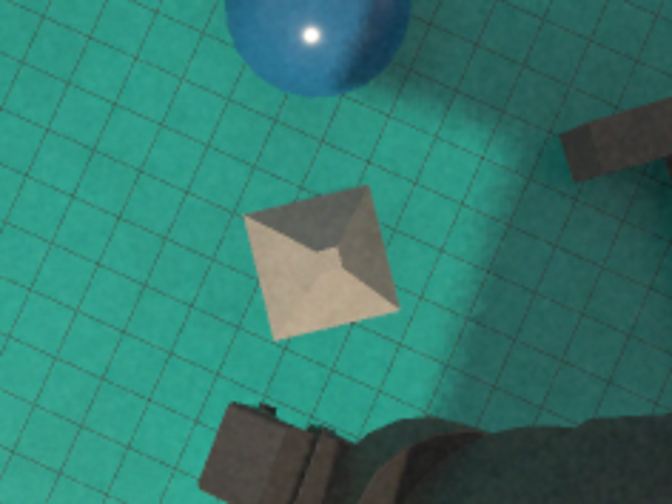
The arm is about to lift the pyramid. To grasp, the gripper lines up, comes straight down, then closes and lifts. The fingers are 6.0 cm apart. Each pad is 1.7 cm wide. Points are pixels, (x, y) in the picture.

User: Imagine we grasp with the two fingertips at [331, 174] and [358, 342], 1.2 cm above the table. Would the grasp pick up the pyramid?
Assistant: No
